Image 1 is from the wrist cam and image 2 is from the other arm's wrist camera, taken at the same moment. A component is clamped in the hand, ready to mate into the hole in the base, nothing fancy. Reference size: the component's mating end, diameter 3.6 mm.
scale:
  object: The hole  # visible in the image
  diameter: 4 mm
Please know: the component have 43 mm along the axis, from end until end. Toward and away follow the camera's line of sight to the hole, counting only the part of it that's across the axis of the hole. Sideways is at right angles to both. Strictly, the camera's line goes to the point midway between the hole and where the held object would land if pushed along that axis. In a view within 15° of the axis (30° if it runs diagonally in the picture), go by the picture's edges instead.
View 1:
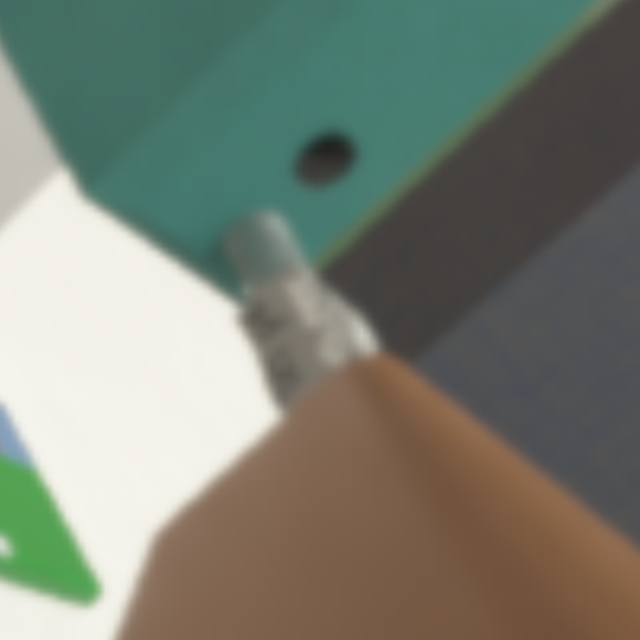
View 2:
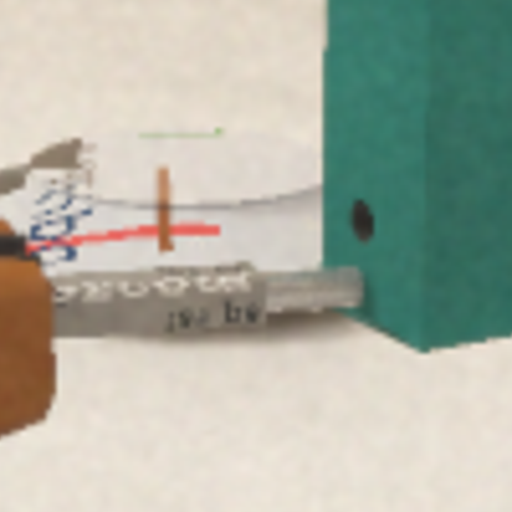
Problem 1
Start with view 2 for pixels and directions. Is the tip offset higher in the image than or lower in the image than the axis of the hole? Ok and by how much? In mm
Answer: 5.8 mm lower
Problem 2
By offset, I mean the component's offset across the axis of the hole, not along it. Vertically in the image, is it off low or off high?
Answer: Low
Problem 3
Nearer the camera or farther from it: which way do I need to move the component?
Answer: Nearer the camera.
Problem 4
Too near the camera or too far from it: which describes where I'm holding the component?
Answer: Too far from it.
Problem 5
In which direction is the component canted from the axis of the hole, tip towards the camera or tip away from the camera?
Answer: Towards
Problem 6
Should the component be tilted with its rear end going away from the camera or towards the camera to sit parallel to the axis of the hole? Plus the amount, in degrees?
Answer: 13 degrees towards
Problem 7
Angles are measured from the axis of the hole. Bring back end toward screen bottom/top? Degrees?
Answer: Toward screen bottom, 5°
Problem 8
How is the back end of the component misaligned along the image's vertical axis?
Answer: Tilted up
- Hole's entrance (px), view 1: [325, 160]
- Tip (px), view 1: [256, 238]
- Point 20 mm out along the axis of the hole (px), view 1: [505, 390]
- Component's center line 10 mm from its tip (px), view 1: [301, 324]
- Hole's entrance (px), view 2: [362, 220]
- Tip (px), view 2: [357, 285]
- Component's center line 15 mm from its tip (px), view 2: [196, 296]
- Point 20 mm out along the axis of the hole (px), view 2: [165, 250]
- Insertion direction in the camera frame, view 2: [0.85, -0.12, 0.51]
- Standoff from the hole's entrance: 0.6 mm
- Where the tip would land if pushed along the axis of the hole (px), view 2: [362, 285]
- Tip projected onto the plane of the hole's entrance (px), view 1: [252, 233]
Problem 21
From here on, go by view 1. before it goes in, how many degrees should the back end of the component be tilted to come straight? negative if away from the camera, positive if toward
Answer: -14°
